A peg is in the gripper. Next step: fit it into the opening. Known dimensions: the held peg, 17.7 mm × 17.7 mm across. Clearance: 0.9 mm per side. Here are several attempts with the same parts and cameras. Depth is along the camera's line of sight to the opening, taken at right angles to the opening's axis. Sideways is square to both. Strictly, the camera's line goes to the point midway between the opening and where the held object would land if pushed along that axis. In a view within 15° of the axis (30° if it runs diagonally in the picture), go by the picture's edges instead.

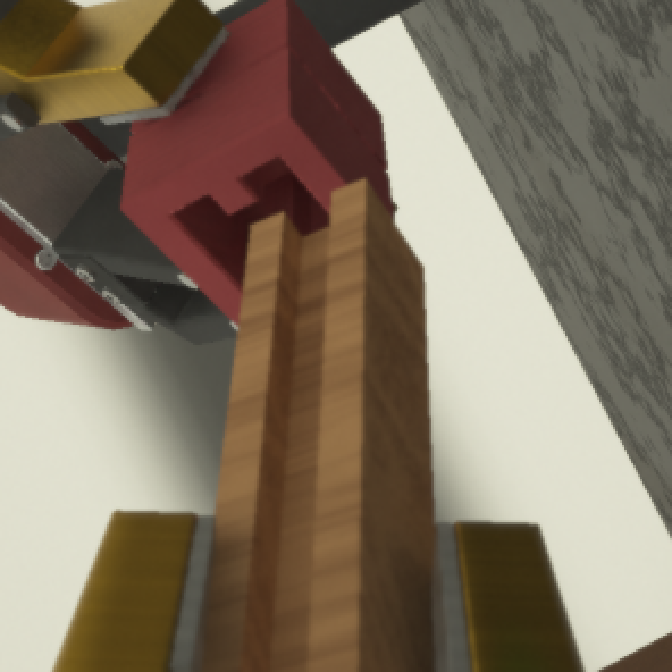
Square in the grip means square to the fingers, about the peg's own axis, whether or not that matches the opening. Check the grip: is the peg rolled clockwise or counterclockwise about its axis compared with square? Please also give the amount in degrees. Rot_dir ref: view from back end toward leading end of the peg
counterclockwise, 30°
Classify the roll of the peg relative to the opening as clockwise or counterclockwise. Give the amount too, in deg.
clockwise, 4°
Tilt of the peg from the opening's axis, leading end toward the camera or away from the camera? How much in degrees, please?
away, 2°
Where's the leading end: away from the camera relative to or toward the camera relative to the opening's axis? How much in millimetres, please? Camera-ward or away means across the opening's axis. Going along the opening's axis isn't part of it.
toward, 8.9 mm

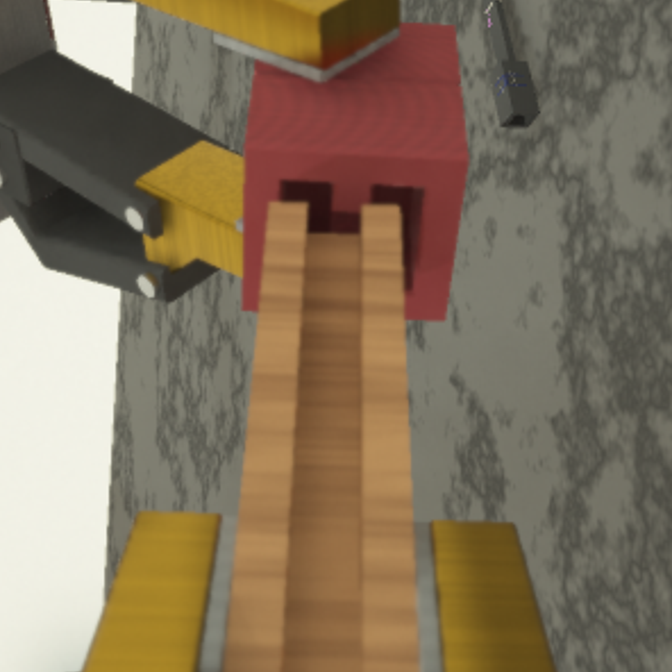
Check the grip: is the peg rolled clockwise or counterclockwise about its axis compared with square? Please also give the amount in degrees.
0°
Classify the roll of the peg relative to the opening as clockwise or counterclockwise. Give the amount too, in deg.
counterclockwise, 2°
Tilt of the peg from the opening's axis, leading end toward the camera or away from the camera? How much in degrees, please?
away, 3°

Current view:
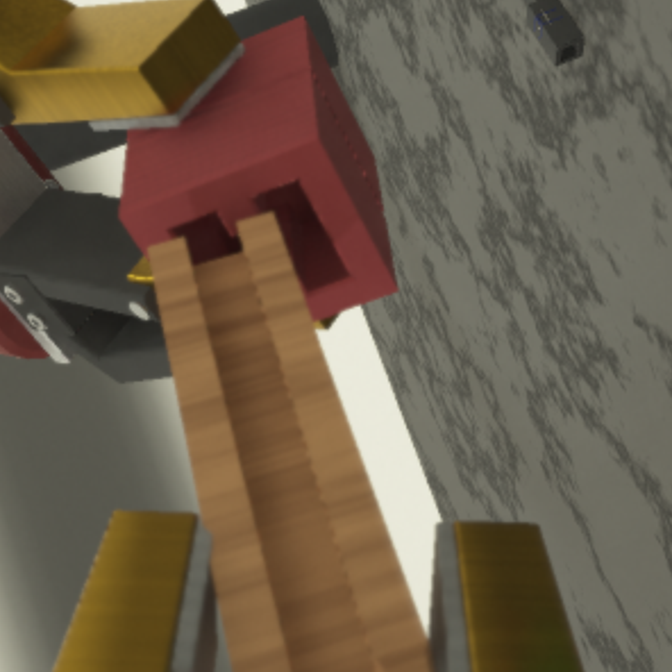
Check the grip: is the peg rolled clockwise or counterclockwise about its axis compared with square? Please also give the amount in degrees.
counterclockwise, 12°
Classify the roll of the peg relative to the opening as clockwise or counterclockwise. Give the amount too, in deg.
clockwise, 13°
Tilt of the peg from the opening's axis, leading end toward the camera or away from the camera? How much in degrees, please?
away, 4°
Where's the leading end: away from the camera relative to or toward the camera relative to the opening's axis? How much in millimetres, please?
toward, 0.1 mm

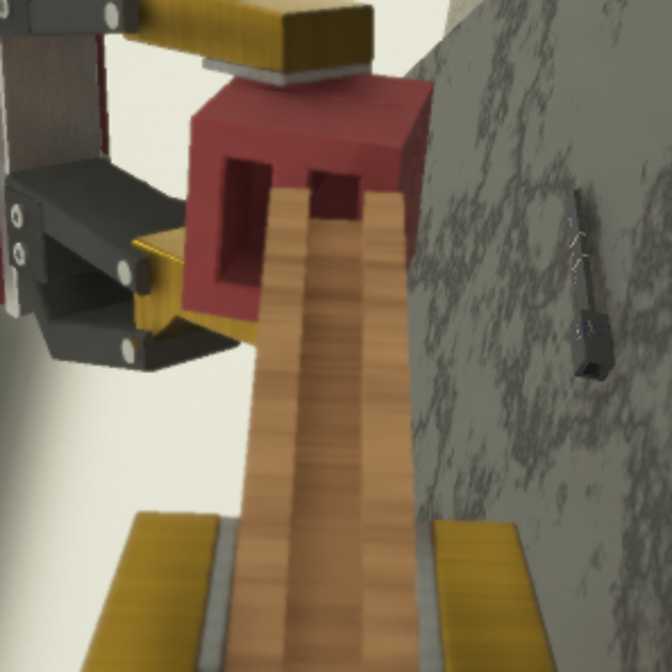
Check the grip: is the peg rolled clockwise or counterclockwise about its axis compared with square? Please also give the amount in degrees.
clockwise, 1°
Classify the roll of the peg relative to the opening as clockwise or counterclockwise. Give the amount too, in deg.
counterclockwise, 1°
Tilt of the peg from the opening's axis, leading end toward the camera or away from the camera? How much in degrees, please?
toward, 12°
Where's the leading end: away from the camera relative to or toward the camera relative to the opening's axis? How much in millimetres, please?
toward, 5.0 mm

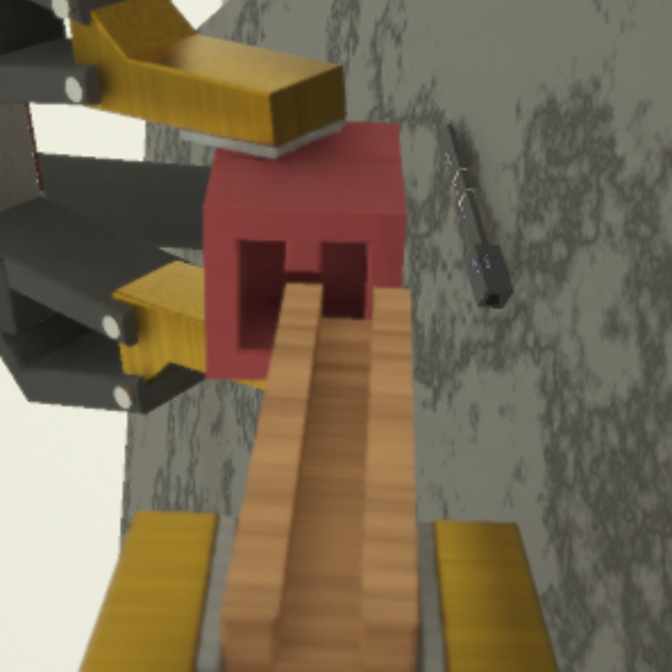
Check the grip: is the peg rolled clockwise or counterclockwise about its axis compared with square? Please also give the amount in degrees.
0°
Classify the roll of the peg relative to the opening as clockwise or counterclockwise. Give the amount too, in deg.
0°
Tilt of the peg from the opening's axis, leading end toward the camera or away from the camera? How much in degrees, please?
away, 6°

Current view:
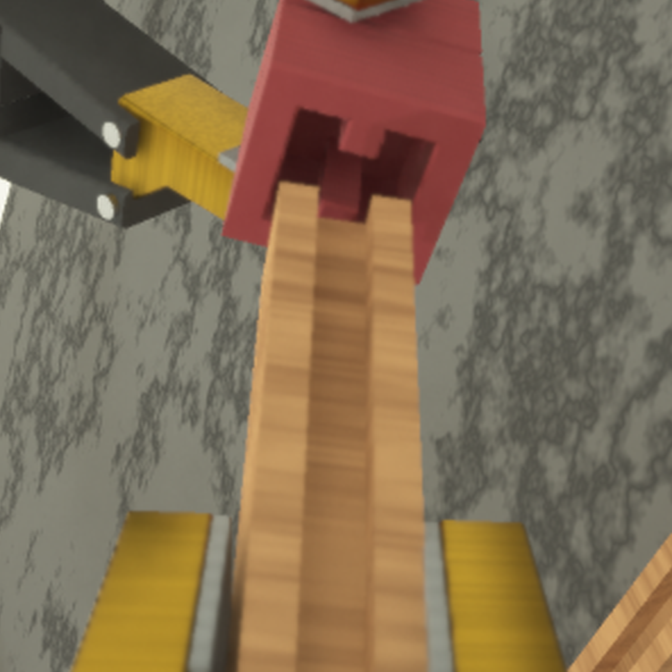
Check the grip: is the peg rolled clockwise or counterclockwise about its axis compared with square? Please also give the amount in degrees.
clockwise, 8°
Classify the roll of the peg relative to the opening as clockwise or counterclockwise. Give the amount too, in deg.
counterclockwise, 6°
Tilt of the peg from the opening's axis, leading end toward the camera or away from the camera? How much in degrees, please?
toward, 2°
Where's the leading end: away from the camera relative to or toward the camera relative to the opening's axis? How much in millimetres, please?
away, 4.4 mm
